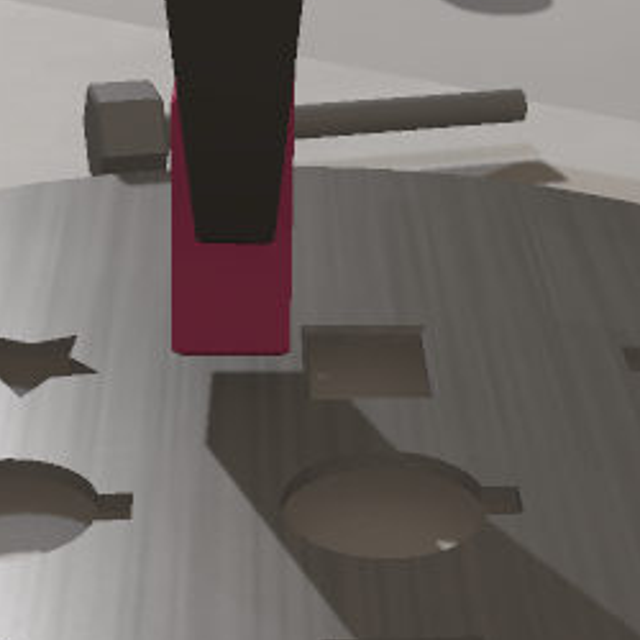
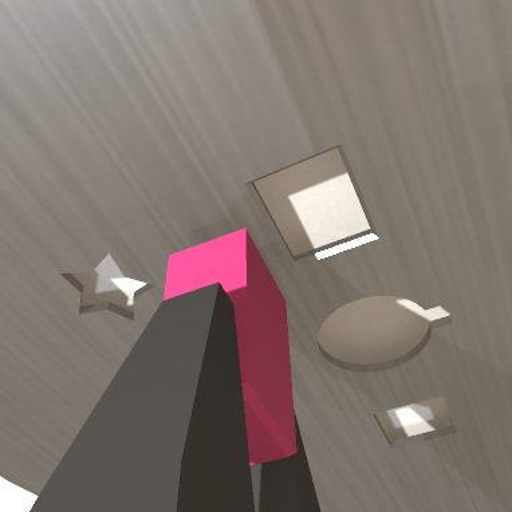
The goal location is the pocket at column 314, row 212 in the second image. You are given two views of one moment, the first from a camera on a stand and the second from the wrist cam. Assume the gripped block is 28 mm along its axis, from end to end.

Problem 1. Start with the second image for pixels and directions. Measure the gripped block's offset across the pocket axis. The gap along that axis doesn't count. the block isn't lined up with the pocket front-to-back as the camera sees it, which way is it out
back, away from the camera
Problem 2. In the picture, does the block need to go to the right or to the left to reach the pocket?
It needs to go to the right.
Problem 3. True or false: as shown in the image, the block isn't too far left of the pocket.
False
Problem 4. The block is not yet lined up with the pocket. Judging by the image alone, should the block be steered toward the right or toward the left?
Toward the right
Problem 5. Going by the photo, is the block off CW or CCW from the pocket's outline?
It's off 1.6° CW.
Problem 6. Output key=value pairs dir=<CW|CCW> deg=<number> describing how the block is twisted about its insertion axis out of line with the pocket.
dir=CW deg=1.6
